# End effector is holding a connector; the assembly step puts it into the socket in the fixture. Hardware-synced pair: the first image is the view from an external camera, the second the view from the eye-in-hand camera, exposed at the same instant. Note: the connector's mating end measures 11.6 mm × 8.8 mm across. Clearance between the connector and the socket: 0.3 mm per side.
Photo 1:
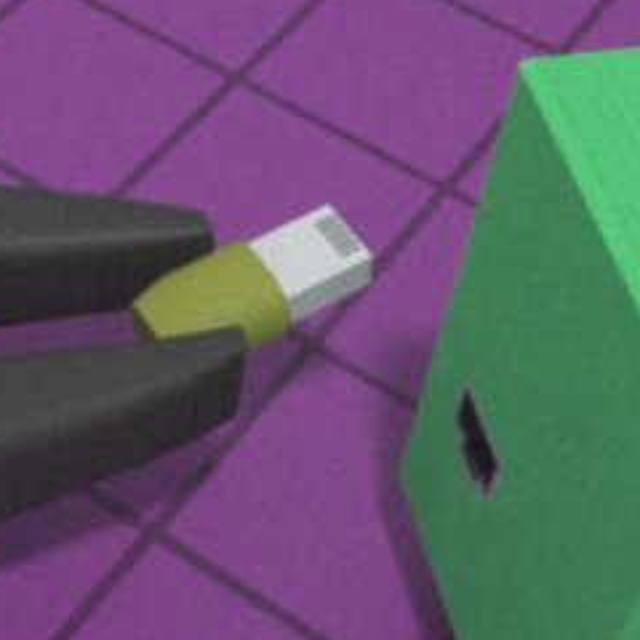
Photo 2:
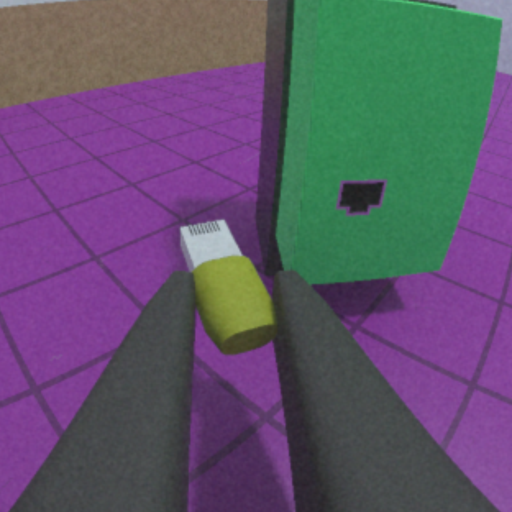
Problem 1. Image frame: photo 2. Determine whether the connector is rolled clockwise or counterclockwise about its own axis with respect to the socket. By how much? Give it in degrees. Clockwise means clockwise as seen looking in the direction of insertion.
0 degrees
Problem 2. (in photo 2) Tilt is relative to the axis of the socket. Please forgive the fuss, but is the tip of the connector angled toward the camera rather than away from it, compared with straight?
Yes
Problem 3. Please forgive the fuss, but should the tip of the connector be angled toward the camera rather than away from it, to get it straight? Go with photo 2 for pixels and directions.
No
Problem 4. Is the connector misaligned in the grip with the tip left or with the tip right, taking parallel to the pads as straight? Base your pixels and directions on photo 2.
Left
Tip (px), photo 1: (349, 243)
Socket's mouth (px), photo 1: (476, 441)
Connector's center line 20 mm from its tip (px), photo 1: (235, 300)
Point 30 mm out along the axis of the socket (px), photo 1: (253, 473)
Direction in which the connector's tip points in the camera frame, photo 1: [0.87, -0.42, 0.26]
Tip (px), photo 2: (201, 232)
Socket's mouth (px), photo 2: (361, 194)
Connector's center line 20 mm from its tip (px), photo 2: (226, 289)
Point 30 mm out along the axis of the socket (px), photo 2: (407, 263)
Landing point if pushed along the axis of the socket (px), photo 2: (202, 225)
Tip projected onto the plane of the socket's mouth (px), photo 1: (371, 240)
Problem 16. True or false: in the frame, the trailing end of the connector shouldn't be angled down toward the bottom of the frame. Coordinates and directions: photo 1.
True
